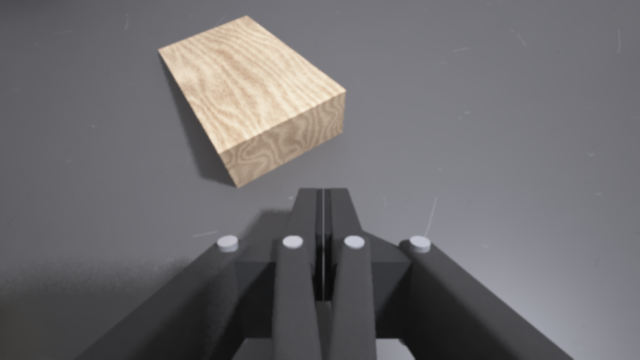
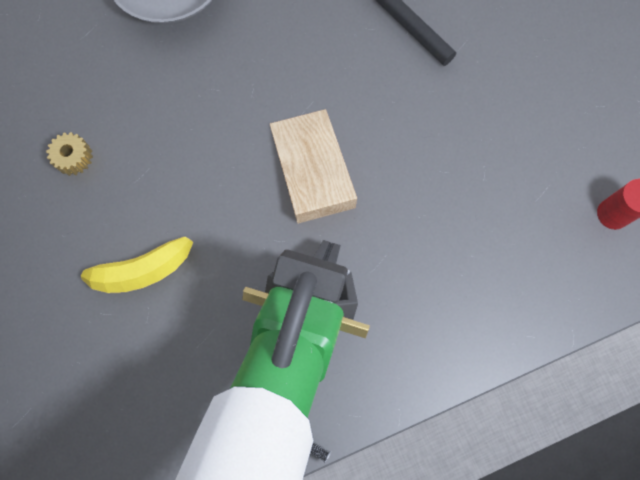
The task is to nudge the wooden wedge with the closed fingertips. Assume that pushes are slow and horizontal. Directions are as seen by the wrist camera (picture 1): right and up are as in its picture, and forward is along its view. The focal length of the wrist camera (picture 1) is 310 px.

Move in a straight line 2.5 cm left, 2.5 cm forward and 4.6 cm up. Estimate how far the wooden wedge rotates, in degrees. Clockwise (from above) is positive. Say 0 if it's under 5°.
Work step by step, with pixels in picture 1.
The push goes from (323, 217) to (266, 107).
In picture 1, it goes mostly up.
The center of mass is at (251, 93). Projected to the push's height, it's at (246, 73).
The push's line passes through the center of mass.
Pushing up, through the center of mass, slides it with almost no turn.
Answer: 0

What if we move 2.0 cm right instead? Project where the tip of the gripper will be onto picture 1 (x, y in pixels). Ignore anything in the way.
(378, 217)
